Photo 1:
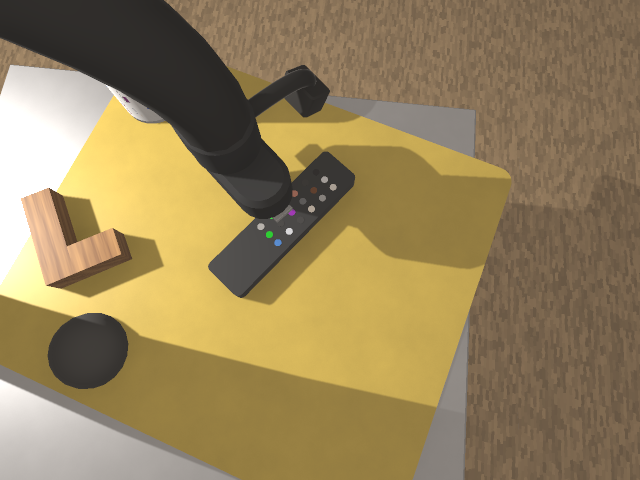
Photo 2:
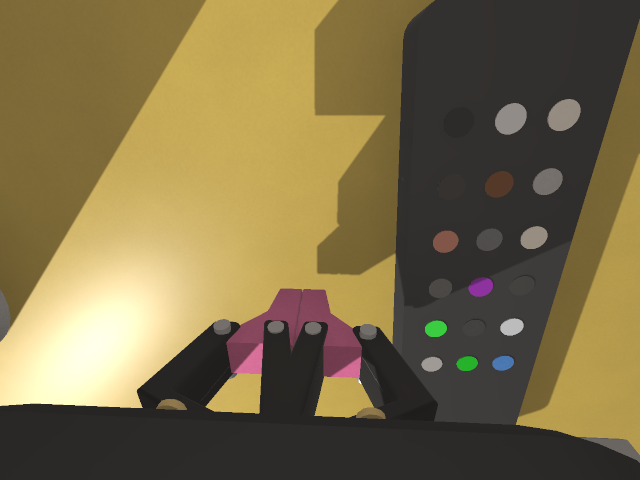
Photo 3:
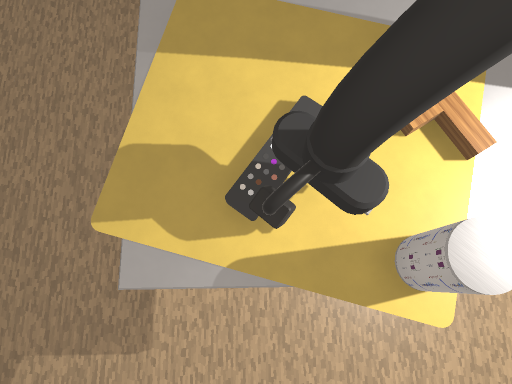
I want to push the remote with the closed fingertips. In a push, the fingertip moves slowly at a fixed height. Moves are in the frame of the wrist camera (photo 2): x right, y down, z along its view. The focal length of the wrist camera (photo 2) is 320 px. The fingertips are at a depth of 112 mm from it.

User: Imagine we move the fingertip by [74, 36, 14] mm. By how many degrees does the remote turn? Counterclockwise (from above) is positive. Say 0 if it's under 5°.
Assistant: 29
